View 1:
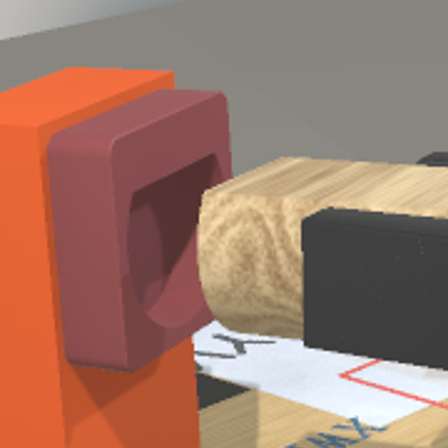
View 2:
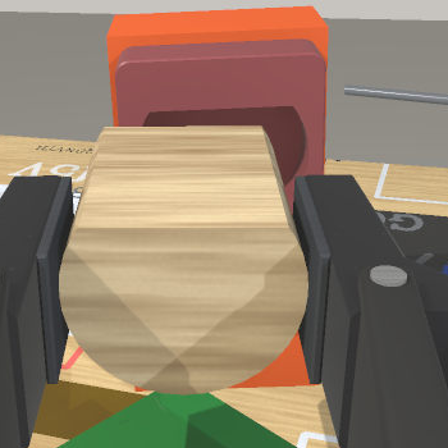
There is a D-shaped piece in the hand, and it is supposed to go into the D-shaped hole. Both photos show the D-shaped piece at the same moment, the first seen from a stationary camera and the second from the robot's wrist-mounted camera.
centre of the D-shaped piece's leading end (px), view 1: (247, 230)
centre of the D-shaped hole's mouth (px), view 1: (179, 227)
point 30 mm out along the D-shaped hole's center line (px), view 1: (317, 240)
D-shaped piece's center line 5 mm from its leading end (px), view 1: (271, 232)
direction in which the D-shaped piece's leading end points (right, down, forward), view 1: [-0.86, -0.06, 0.51]
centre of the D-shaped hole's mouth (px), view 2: (222, 156)
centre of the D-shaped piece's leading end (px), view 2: (183, 177)
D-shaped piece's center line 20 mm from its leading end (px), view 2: (183, 218)
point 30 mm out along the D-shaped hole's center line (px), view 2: (228, 211)
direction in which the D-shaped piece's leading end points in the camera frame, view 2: [0.01, -0.40, 0.92]
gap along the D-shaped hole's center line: 20 mm
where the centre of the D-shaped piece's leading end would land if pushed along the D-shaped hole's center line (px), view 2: (183, 143)
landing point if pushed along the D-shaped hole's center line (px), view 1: (155, 222)
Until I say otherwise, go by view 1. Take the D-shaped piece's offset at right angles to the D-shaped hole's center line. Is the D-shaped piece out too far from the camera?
No
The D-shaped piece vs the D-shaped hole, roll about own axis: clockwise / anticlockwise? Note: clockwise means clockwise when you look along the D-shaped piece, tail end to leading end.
clockwise
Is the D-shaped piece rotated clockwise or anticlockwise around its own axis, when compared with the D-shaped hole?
clockwise
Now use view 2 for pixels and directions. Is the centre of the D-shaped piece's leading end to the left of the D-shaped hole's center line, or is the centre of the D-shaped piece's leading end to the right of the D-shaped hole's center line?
left
